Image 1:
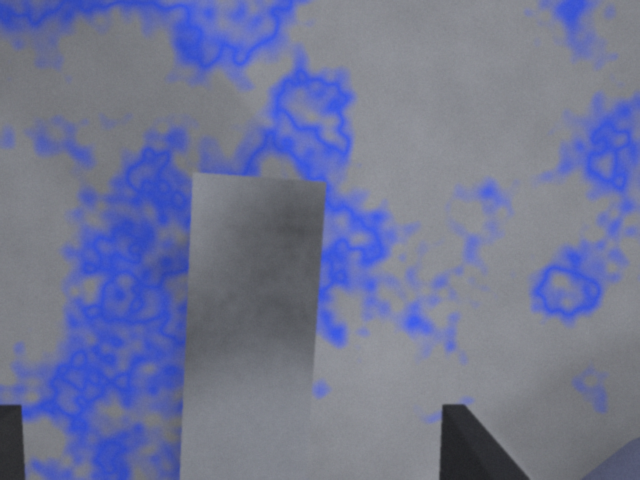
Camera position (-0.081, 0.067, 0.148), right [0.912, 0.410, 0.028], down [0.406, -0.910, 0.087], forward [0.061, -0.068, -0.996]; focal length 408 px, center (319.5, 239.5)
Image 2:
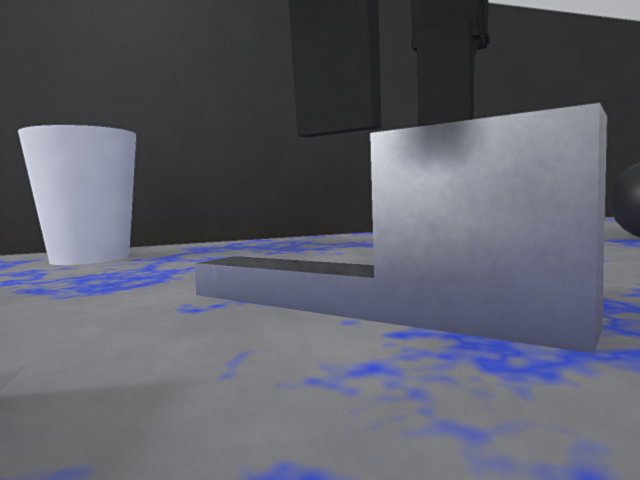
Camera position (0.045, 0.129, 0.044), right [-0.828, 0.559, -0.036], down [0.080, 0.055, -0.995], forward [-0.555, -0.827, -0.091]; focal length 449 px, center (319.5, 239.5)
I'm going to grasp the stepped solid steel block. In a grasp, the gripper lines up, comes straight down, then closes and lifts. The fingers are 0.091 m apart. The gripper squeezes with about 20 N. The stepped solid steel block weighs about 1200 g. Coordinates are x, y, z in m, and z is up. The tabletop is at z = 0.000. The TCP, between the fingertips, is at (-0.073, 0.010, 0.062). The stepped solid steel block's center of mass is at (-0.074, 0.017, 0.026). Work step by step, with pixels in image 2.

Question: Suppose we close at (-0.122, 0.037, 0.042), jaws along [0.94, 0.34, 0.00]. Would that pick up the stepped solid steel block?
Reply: Open fingertips: (526, 196) and (571, 193)
Their height above the table: 0.042 m
Way in: a finger hits the stepped solid steel block at (573, 111).
Answer: No.
